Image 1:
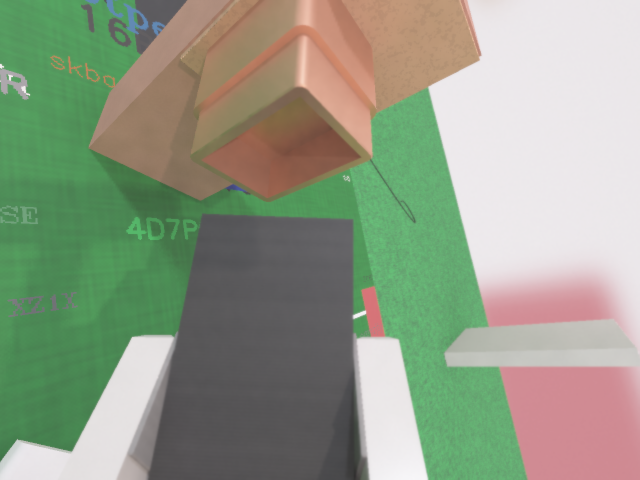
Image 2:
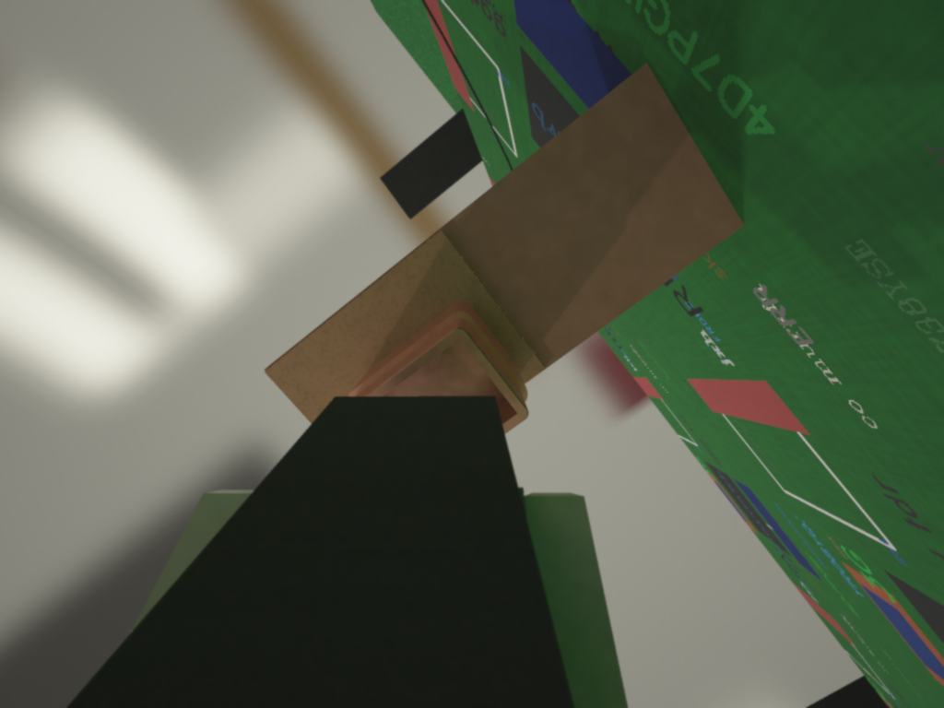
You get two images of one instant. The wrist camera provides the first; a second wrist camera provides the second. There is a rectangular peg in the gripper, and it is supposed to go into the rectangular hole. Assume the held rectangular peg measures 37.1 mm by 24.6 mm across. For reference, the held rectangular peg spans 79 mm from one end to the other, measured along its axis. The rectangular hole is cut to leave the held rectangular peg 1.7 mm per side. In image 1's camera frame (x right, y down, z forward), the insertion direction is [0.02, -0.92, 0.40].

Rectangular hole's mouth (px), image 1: x=280, y=158
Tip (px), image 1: x=282, y=236
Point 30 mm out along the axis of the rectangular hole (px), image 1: x=272, y=250
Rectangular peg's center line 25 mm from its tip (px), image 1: x=274, y=328
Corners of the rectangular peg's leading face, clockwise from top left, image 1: x=202, y=213, x=353, y=219, x=345, y=253, x=228, y=249
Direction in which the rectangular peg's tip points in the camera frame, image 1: [0.04, -0.92, 0.38]
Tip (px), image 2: x=416, y=445
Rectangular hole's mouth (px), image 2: x=433, y=417
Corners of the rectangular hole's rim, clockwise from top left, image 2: x=349, y=421, x=459, y=339, x=517, y=413, x=410, y=490
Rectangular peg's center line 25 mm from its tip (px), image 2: x=404, y=501
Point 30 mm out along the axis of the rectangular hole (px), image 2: x=424, y=465
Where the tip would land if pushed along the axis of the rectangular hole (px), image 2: x=425, y=409
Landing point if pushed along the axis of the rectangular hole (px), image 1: x=288, y=163

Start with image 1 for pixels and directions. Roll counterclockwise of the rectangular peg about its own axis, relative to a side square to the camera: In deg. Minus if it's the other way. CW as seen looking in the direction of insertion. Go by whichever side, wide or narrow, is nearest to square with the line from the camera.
+8

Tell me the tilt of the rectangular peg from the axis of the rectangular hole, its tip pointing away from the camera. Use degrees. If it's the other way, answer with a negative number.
-1

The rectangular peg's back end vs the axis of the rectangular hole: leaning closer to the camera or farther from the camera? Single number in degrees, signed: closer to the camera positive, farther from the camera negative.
-1

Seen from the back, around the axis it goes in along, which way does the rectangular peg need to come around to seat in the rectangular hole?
Counterclockwise

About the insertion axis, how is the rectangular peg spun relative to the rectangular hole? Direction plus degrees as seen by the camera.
CW 38°

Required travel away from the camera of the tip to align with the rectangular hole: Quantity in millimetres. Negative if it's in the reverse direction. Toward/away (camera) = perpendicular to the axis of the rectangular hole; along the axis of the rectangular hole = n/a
-2.1

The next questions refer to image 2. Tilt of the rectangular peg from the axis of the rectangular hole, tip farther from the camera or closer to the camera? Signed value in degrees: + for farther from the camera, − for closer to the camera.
+1

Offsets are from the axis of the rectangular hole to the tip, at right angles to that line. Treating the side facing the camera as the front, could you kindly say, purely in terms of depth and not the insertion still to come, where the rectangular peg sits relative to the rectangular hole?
In front of it

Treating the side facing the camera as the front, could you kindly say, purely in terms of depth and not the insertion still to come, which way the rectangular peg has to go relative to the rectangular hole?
Toward the back
